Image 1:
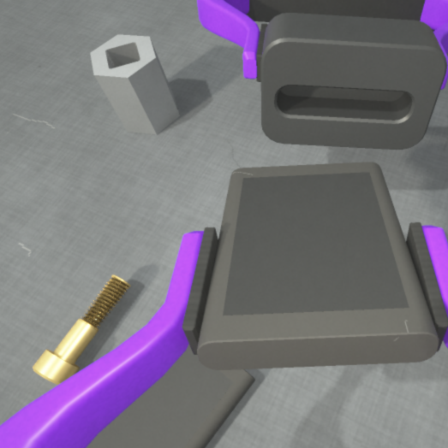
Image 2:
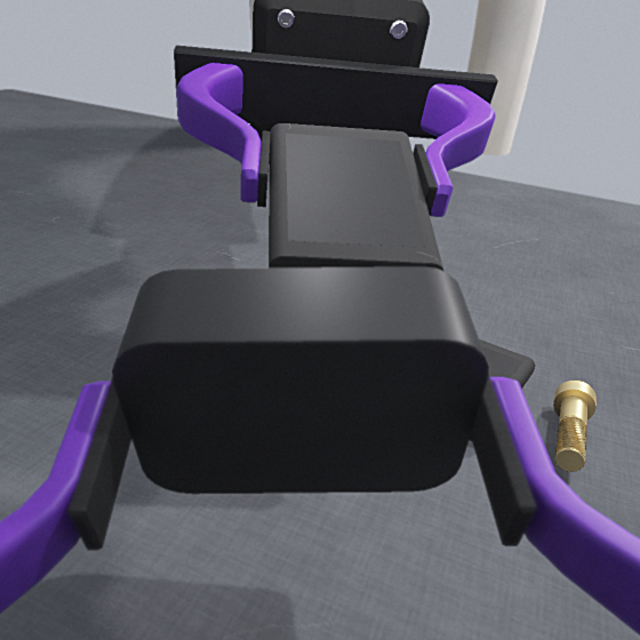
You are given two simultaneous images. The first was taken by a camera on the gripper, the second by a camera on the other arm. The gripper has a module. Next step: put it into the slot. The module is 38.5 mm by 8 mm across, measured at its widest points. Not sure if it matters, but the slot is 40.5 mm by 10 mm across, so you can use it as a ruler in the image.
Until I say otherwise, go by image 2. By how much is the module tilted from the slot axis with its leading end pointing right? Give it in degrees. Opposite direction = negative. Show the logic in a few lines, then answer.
Leading end at [356, 273]
50 mm back along its center line: [340, 143]
If it were straight, that would be at [342, 171]
The difference has a component of 0.8 px left
At about 3.62 px/mm, that's 0.8 / 3.62 = 0.2 mm
Its back end leans asin(0.2 / 50) = 0° that way
=> 0
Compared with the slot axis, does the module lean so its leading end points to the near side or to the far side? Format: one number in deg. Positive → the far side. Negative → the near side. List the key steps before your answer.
Leading end at [356, 273]
50 mm back along its center line: [340, 143]
If it were straight, that would be at [342, 171]
The difference has a component of 28.3 px to the near side
At about 3.44 px/mm, that's 28.3 / 3.44 = 8.2 mm
Its back end leans asin(8.2 / 50) = 9° that way, so its leading end points to the far side
=> 9
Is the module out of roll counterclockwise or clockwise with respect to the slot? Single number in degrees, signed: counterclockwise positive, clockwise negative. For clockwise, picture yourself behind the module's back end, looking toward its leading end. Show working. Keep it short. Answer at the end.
Across its leading end, its midline runs from [268, 269] to [442, 277]
Matched to the slot, that would run from [268, 275] to [444, 271]
So it's rolled about 6° counterclockwise
=> 6
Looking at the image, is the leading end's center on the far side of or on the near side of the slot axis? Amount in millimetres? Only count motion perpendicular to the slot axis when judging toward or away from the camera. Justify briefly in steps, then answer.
Image 2: leading end at [356, 273], slot at [306, 355]
Image 1: leading end at [305, 177], slot at [344, 104]
Let g be the gap along the axis, d the offset away from image 2's camera, and s the offset to the right in image 2
s ≈ 11.0 mm
In image 2 it looks 17.6 mm out along the axis: 0.69 g - 0.72 d + 0.06 s = 17.6
In image 1 it looks 16.6 mm out along the axis: 0.54 g + 0.79 d - 0.28 s = 16.6
Solving: g = 29.5 mm, d = 4.7 mm
=> Far side, 4.7 mm
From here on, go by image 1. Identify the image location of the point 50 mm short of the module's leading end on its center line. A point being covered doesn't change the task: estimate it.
[317, 343]
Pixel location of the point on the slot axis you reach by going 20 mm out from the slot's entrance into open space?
[349, 146]
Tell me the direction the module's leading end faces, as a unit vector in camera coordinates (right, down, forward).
[-0.02, -0.61, 0.80]
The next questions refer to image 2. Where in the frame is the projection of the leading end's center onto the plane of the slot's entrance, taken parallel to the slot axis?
[370, 368]
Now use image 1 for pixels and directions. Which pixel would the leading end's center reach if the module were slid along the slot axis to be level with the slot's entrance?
[305, 112]
